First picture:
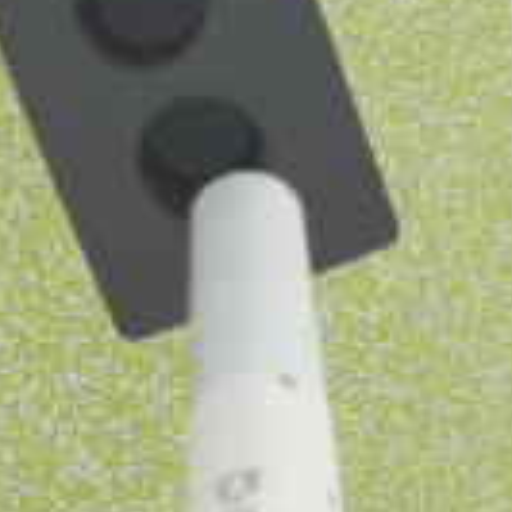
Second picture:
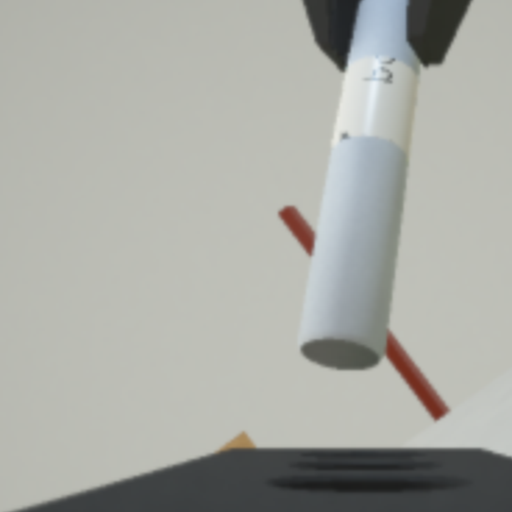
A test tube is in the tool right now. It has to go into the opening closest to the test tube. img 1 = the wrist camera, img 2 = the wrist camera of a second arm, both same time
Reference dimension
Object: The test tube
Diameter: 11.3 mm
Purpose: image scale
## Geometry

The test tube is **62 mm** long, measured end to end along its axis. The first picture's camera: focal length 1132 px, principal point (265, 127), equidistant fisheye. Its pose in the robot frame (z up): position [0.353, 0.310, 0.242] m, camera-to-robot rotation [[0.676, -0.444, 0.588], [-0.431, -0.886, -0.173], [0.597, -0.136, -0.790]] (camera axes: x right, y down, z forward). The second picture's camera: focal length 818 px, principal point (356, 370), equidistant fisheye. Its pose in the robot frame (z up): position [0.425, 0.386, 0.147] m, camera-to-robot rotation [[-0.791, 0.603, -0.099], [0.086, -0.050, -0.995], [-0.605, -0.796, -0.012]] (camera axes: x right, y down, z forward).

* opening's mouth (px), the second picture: (363, 454)
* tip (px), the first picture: (245, 214)
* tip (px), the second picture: (340, 355)
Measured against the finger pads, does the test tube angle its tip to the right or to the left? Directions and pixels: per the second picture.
right
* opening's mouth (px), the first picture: (201, 161)
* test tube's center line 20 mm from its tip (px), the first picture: (253, 339)
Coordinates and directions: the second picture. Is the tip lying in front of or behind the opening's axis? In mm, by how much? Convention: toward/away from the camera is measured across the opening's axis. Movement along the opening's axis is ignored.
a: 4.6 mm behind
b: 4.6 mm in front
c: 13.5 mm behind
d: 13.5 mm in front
a
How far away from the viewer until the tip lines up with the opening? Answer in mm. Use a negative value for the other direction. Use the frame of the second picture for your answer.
-4.6
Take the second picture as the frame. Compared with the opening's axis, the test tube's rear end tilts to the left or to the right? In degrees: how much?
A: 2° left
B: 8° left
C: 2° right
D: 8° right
D
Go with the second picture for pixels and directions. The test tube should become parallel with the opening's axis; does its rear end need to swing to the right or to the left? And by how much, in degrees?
left, 8°
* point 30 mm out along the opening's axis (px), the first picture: (204, 227)
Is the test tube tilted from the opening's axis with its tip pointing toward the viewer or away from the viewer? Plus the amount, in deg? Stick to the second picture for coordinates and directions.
toward, 19°
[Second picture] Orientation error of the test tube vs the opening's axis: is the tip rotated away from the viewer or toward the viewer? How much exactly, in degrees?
toward, 19°
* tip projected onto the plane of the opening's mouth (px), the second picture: (340, 452)
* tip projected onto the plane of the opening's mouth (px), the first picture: (240, 188)
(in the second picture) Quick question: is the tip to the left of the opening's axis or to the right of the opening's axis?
left
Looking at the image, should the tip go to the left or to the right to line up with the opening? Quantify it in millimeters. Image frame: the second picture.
right, 3.0 mm
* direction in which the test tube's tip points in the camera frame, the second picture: [-0.13, 0.92, -0.36]
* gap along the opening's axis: 12.4 mm
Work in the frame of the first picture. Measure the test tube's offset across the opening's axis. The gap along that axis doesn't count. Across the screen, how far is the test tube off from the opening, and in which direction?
4.4 mm to the right
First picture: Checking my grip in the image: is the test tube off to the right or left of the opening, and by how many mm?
Right, 4.4 mm
